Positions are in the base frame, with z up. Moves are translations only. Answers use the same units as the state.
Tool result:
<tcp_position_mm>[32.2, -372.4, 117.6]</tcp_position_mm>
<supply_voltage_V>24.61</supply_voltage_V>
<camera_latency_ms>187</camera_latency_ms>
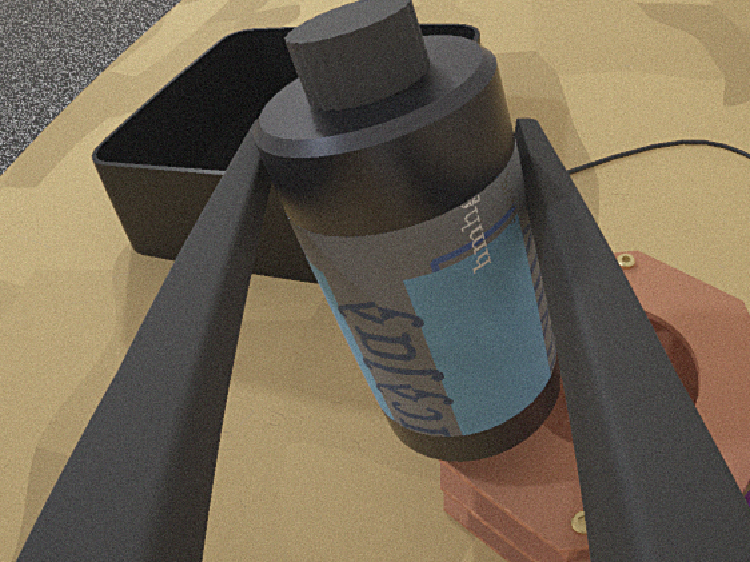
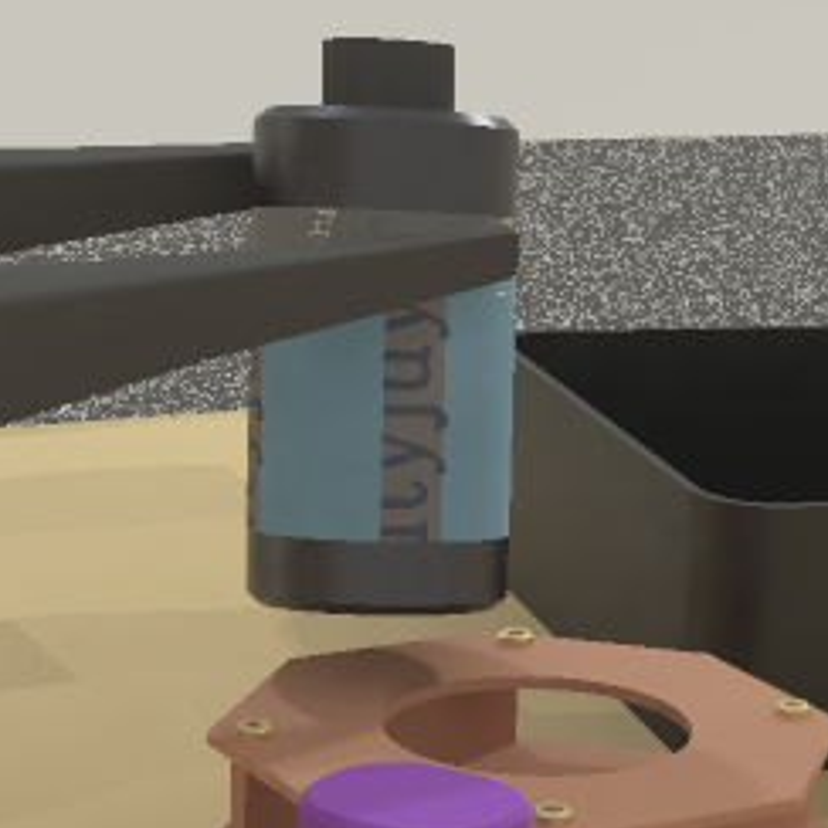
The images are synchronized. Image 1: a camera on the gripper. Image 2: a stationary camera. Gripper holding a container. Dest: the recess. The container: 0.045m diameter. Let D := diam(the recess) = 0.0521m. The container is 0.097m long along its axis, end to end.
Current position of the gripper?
[32.2, -372.4, 117.6]
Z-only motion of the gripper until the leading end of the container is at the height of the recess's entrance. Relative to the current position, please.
[0.0, 0.0, -11.5]
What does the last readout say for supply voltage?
24.61 V
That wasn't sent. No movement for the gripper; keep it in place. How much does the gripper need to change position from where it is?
[0.0, 0.0, 0.0]
